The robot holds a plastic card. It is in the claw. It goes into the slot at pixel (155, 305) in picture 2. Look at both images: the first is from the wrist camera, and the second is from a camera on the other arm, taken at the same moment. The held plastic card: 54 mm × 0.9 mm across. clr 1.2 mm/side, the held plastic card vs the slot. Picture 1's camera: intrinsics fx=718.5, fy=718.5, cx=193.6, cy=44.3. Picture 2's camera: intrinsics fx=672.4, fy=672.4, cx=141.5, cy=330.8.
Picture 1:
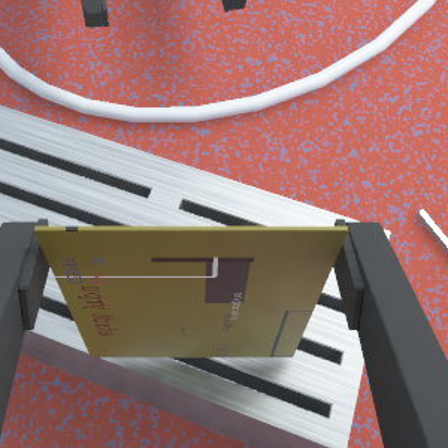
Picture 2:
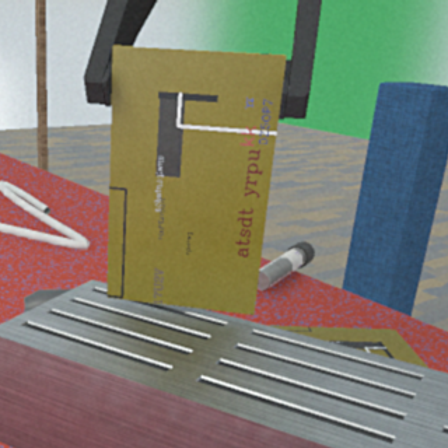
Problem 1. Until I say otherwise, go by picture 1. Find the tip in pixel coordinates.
[191, 355]
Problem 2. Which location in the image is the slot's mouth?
[226, 371]
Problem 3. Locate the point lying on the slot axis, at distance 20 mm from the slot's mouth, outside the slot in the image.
[229, 353]
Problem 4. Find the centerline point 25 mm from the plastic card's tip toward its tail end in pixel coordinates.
[191, 329]
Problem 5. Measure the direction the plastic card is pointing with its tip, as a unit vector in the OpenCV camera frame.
[0.00, 0.60, 0.80]
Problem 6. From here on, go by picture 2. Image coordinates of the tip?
[179, 306]
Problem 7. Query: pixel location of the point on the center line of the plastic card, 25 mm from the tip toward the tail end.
[184, 239]
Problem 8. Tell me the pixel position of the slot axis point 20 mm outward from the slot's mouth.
[158, 254]
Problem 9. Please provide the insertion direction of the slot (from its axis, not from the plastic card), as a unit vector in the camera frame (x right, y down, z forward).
[-0.05, 0.91, 0.42]
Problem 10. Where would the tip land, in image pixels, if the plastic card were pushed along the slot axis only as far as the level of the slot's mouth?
[178, 312]
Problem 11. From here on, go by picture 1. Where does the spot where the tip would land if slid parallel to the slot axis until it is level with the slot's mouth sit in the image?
[191, 358]
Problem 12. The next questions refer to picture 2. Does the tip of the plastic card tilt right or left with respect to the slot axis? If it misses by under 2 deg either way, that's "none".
none
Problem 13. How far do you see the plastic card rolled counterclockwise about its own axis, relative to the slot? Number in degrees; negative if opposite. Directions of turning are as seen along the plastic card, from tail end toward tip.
20
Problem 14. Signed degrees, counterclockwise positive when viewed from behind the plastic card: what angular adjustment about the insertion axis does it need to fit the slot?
-20
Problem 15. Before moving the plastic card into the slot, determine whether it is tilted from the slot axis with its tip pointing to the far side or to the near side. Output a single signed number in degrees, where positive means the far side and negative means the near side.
0
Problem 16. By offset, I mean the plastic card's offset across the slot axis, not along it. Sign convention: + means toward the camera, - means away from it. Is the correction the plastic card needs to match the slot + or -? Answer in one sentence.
The correction is -.
